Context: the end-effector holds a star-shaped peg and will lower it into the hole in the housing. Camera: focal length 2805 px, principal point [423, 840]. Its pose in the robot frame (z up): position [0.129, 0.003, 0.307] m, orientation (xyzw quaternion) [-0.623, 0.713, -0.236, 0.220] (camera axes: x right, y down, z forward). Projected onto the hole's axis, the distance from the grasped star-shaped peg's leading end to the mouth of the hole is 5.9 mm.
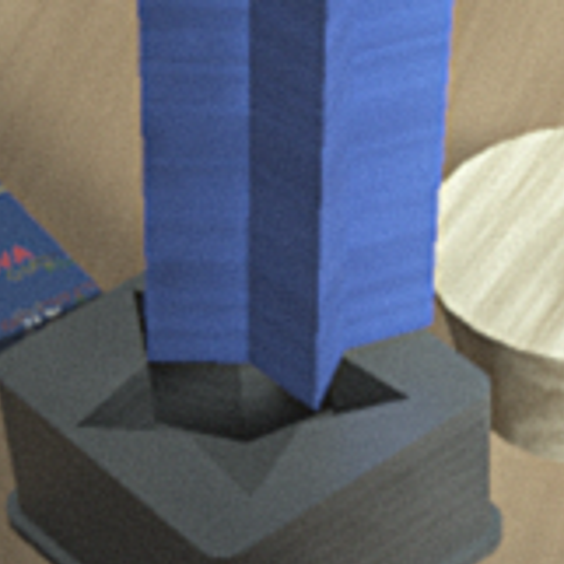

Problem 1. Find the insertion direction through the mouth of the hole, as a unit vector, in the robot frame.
[0.00, 0.00, -1.00]

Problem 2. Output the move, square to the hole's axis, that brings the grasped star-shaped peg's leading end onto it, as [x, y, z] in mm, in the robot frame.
[-3.9, 6.5, 0.0]

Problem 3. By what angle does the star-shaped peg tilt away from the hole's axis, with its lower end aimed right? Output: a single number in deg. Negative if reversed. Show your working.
Lower end at [280, 320]
30 mm back along its center line: [283, 141]
If it were straight, that would be at [266, 150]
The difference has a component of 17.1 px right
At about 7.46 px/mm, that's 17.1 / 7.46 = 2.3 mm
Its top leans asin(2.3 / 30) = 4° that way, so its lower end points left
Final answer: -4

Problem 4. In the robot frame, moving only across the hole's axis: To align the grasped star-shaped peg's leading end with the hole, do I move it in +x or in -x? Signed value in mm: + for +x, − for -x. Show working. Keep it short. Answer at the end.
Move right ≈ -6.4 mm, along [-0.03, -1.00, 0.00]
Move away from the camera ≈ -4.1 mm, along [1.00, -0.03, 0.00]
x: -6.4 × -0.03 + -4.1 × 1.0 = -3.9 mm
Final answer: -3.9

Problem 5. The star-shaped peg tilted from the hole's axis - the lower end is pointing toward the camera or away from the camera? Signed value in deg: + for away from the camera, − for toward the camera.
-3

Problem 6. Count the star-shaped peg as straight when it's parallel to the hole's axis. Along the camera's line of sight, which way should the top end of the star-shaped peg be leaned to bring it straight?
Toward the camera

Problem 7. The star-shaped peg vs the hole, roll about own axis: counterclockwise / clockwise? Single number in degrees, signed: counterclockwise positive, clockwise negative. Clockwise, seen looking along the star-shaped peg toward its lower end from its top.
9

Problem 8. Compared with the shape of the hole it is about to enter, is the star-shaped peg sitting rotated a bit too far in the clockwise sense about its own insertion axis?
No

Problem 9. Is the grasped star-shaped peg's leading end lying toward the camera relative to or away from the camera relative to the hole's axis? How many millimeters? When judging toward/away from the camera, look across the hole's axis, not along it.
Away, 4.1 mm

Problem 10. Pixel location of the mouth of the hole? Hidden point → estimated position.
[239, 374]

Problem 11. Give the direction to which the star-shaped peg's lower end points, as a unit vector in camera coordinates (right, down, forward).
[-0.05, 0.66, 0.75]

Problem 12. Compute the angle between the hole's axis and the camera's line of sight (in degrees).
47°

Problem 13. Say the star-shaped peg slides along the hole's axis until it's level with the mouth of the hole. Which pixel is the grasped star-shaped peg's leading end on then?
[282, 351]
